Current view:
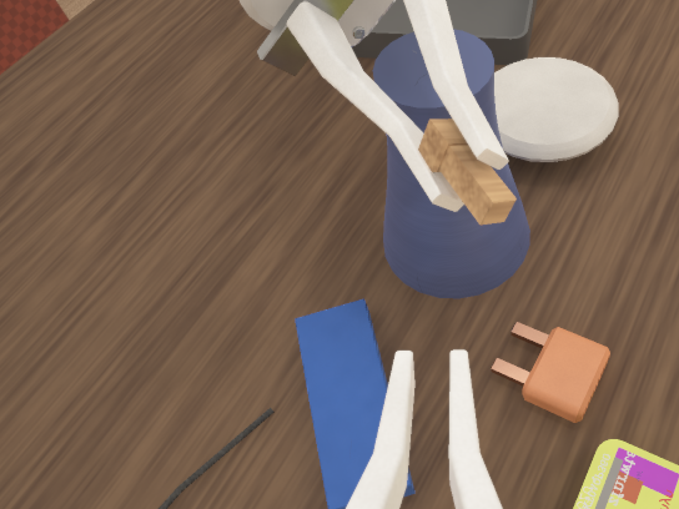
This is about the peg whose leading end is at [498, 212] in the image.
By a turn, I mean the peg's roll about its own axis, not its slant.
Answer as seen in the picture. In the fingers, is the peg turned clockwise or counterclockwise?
Counterclockwise
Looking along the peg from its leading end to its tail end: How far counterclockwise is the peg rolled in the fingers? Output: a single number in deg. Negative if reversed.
23
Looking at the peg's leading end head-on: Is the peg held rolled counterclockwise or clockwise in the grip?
Counterclockwise
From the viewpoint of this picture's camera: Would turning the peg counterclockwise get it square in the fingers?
No
